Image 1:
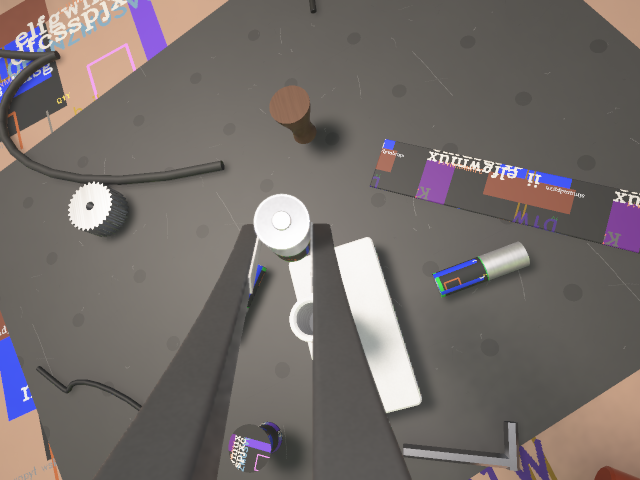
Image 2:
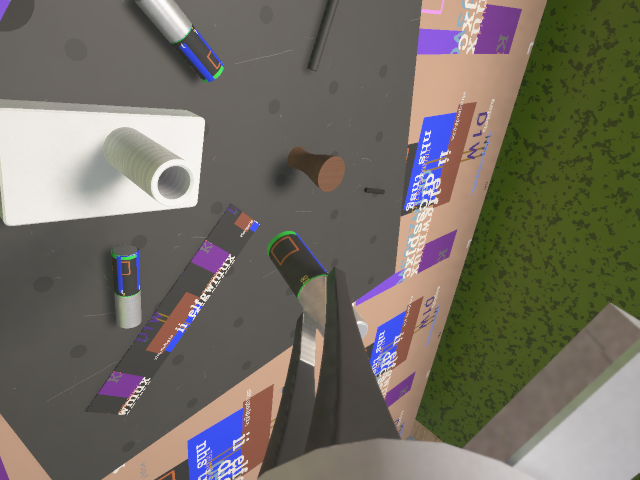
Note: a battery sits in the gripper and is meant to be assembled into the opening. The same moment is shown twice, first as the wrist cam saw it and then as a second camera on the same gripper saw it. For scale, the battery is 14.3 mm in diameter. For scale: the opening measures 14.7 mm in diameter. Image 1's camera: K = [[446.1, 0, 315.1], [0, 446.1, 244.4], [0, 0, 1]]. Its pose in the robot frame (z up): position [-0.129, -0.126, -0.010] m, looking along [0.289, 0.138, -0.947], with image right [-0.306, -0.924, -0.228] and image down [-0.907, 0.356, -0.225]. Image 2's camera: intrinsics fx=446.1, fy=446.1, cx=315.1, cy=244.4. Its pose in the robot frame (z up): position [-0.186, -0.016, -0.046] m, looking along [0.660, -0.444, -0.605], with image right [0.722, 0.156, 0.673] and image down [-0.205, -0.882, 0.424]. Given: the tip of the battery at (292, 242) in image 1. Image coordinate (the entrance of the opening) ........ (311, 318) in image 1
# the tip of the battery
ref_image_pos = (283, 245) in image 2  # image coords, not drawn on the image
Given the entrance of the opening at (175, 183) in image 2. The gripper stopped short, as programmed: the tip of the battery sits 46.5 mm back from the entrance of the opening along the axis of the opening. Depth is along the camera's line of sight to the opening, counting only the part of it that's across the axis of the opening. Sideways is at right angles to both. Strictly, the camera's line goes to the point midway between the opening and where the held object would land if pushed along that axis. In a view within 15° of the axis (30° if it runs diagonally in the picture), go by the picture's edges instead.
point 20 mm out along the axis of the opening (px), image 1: (299, 315)
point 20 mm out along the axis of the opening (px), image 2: (200, 201)
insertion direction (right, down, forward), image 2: [-0.67, -0.42, 0.61]
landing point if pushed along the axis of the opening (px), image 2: (219, 202)
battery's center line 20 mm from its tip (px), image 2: (306, 278)
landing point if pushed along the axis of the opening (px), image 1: (319, 265)

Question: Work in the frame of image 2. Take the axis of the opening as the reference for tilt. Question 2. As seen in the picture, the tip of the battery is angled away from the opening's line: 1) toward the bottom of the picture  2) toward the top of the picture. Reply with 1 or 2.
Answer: 2

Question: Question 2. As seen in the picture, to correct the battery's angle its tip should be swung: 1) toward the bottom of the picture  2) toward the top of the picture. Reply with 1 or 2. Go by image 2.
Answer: 1

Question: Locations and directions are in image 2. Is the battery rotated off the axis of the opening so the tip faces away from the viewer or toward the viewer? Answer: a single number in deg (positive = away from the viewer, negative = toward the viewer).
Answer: 3

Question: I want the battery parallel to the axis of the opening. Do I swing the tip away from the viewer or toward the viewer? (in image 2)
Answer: toward
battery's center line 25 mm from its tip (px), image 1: (287, 233)

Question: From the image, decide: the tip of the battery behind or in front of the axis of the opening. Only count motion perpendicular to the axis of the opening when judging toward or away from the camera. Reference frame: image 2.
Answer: behind
